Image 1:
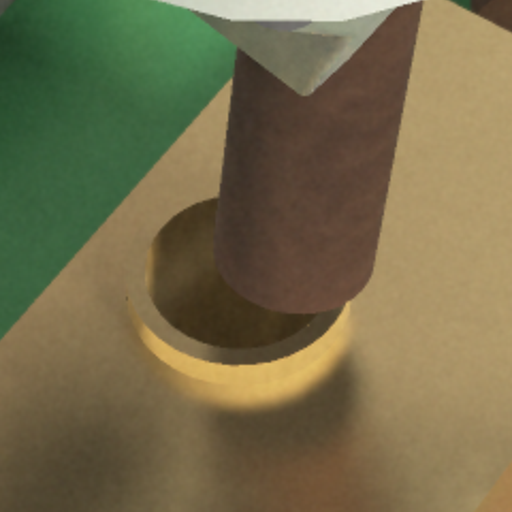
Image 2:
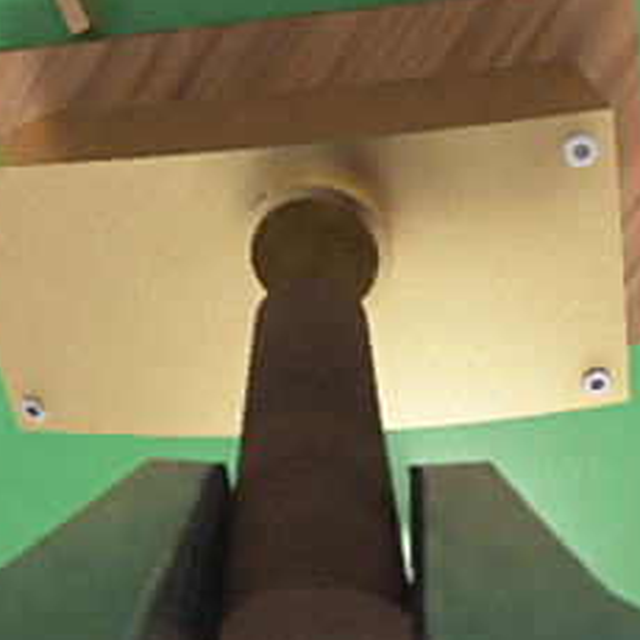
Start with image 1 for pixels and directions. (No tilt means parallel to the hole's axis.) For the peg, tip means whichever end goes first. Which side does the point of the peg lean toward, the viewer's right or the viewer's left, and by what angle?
The viewer's left, 4.6°
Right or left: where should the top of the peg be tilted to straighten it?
left
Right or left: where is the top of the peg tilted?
right
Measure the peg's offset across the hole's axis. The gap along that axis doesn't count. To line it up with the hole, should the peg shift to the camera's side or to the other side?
the other side
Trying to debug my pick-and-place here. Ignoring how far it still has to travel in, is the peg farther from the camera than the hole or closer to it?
Closer
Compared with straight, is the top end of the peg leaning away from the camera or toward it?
Away
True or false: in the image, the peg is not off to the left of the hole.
True
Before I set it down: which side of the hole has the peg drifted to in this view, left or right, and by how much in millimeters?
Right, 6 millimeters
